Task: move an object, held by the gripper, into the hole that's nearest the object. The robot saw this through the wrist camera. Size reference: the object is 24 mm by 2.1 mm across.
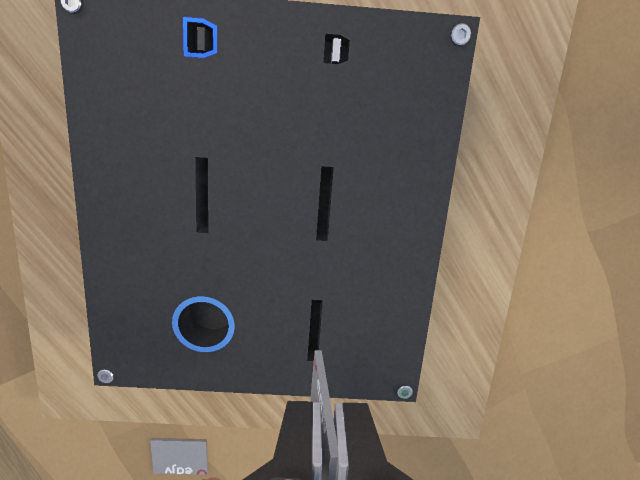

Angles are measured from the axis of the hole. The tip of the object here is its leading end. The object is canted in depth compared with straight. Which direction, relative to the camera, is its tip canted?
Toward the camera
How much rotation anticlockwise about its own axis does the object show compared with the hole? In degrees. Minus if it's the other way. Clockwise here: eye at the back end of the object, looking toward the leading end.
1
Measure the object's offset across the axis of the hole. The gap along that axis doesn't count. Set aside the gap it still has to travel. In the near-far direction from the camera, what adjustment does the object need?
Move it nearer the camera.
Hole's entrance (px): (314,331)
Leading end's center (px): (315,376)
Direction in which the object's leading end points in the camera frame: [-0.13, -0.54, 0.83]
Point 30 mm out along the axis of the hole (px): (315,380)
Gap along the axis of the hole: 26.6 mm
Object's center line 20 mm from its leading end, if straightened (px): (315,422)
